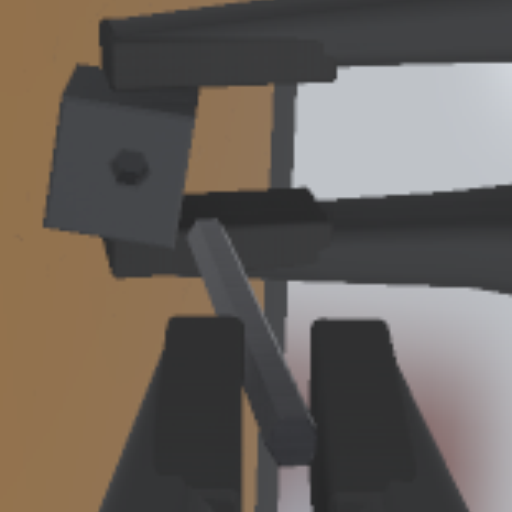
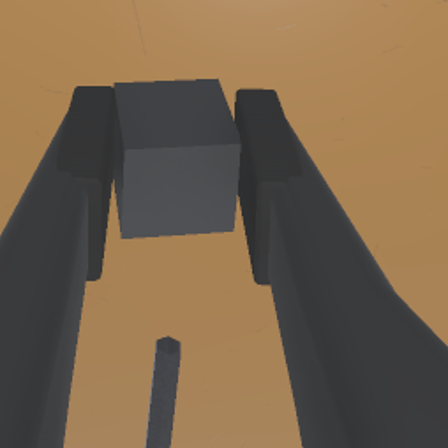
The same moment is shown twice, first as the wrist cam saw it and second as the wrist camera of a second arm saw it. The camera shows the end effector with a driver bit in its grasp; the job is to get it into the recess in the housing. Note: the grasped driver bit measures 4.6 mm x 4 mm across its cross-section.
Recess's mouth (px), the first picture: (128, 169)
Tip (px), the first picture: (206, 235)
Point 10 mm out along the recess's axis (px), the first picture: (121, 195)
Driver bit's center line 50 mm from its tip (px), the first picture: (290, 434)
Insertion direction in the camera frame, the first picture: [0.04, -0.21, 0.98]
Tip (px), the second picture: (168, 345)
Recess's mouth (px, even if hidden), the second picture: (165, 204)
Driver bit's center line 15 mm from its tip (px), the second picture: (160, 422)
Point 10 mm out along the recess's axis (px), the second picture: (162, 252)
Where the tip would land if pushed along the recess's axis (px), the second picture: (174, 254)
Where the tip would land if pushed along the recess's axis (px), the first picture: (211, 181)
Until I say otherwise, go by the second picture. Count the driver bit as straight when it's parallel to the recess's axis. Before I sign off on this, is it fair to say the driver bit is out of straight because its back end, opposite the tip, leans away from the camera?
No
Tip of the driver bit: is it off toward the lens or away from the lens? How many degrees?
Away from the lens, 9°
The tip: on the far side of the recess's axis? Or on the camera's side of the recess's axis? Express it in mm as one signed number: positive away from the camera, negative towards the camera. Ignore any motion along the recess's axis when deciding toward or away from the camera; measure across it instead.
-10.2
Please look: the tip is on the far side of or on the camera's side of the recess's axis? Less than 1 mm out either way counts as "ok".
Camera's side
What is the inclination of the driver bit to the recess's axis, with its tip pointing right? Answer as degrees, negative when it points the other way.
2
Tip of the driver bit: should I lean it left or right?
Left.
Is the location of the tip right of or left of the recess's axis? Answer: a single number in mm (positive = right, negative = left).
2.0
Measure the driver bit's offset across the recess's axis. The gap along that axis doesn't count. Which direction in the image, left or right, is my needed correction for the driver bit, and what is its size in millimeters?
Left, 2.0 mm
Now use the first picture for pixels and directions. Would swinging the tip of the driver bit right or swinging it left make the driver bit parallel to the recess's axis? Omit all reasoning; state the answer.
Right
